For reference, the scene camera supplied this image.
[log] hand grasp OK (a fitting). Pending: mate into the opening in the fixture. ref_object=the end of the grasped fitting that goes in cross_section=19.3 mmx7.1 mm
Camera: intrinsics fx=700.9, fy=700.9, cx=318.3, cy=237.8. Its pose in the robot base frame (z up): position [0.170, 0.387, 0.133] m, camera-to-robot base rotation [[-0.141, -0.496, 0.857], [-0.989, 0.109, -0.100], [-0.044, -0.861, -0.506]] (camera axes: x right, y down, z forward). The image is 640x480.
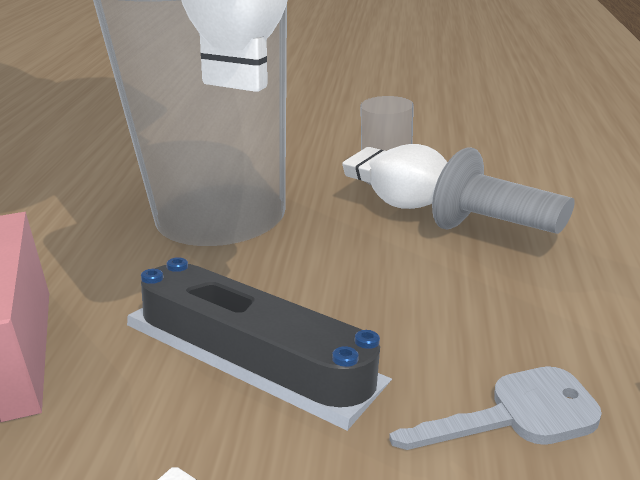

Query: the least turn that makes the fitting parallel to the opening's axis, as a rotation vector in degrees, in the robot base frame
[2, -1, 0]
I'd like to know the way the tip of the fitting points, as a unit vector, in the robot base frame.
[-0.12, 0.07, -0.99]
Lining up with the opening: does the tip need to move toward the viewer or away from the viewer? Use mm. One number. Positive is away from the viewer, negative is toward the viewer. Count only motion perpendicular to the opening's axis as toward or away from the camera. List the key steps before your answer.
Tip at (237, 85), opening at (222, 295)
Gap along the axis ≈ 62.5 mm
Pushed straight in, it lands at (238, 294)
Its miss has a component of 1.2 px away from the viewer
Scale that way ≈ 1.58 px/mm
Offset = 1.2 / 1.58 = 0.8 mm
=> -0.8
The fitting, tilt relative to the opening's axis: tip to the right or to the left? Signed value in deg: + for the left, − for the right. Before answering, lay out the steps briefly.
Tip at (237, 85)
10 mm back along its center line: (236, 46)
If it were straight, that would be at (237, 47)
The difference has a component of 1.3 px to the left
At about 3.88 px/mm, that's 1.3 / 3.88 = 0.3 mm
Its back end leans asin(0.3 / 10) = 2° that way, so its tip points to the right
=> -2
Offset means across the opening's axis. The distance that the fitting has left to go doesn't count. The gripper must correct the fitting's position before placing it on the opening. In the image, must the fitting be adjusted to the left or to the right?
To the left
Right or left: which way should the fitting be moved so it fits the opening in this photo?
left
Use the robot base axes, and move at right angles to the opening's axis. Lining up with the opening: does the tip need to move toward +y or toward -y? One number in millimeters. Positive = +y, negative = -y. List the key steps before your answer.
Move to the right ≈ -4.8 mm, along [-0.03, -0.99, -0.10]
Move away from the viewer ≈ -0.7 mm, along [0.99, -0.02, -0.11]
y: -4.8 × -0.99 + -0.7 × -0.02 = 4.8 mm
=> 4.8
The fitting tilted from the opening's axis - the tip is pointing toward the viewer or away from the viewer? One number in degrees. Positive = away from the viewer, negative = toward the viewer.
-1
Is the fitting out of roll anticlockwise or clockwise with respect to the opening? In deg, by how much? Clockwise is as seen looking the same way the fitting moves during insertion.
anticlockwise, 1°
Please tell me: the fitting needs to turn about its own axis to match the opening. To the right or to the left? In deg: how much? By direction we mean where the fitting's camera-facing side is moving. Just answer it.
left, 1°
